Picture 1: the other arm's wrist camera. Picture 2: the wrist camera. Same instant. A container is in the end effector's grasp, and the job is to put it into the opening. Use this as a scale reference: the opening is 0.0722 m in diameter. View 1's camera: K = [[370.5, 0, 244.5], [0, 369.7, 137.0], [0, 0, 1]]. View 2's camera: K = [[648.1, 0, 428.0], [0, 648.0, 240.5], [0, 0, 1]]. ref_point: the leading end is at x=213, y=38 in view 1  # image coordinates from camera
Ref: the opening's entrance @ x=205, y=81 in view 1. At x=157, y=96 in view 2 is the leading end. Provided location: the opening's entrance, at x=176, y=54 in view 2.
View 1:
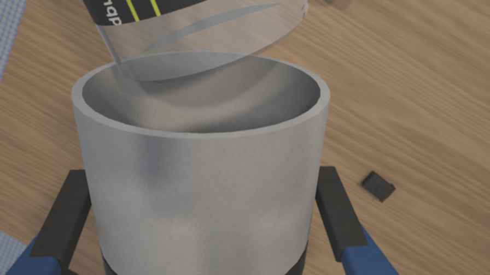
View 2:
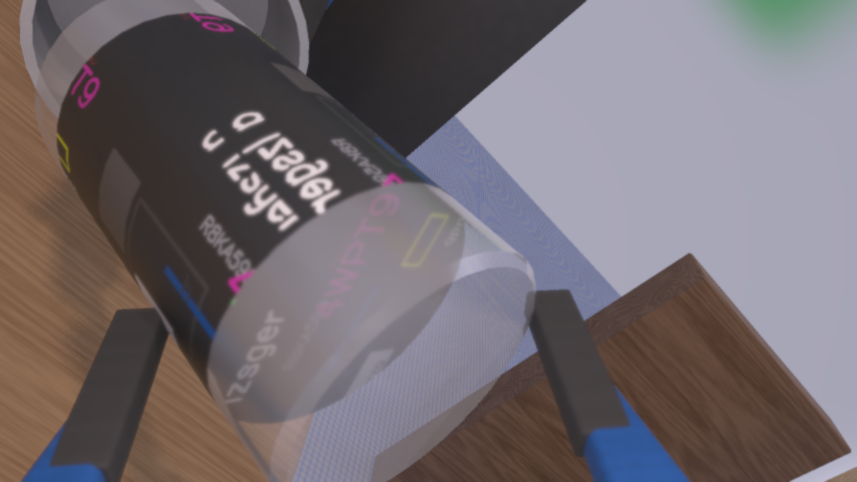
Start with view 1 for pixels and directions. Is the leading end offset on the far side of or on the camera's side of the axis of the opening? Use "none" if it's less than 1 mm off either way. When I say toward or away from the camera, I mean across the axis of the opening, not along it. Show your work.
View 1: leading end at x=213, y=38, opening at x=205, y=81
View 2: leading end at x=157, y=96, opening at x=176, y=54
Let g be the gap along the axis, d the offset away from view 1's camera, and s the offset to the right in view 1
s ≈ 2.8 mm
In view 1 it looks 14.0 mm out along the axis: 0.95 g + 0.33 d = 14.0
In view 2 it looks 10.7 mm out along the axis: 0.38 g + 0.79 d - 0.49 s = 10.7
Solving: g = 11.3 mm, d = 9.8 mm
=> Far side

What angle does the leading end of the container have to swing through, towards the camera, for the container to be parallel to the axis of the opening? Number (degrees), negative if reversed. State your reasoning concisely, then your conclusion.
Leading end at x=213, y=38
10 mm back along its center line: x=203, y=8
If it were straight, that would be at x=213, y=6
The difference has a component of 0.3 px towards the camera
At about 0.49 px/mm, that's 0.3 / 0.49 = 0.6 mm
Its tail end leans asin(0.6 / 10) = 3° that way, so its leading end points away from the camera
=> +3

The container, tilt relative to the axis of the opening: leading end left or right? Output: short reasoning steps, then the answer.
Leading end at x=213, y=38
10 mm back along its center line: x=203, y=8
If it were straight, that would be at x=213, y=6
The difference has a component of 10.5 px left
At about 3.22 px/mm, that's 10.5 / 3.22 = 3.3 mm
Its tail end leans asin(3.3 / 10) = 19° that way, so its leading end points right
=> Right

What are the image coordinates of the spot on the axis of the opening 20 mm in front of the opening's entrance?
x=204, y=16

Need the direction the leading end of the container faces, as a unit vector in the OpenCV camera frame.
[0.29, 0.80, 0.53]

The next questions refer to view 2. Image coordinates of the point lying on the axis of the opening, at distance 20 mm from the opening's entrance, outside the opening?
x=183, y=82

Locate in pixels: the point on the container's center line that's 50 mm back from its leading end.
x=244, y=193

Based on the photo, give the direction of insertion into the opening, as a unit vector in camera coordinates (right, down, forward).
[-0.37, -0.59, 0.72]

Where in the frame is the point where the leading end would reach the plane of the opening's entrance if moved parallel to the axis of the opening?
x=154, y=79

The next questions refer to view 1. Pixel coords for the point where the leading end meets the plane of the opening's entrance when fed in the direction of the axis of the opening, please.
x=213, y=72
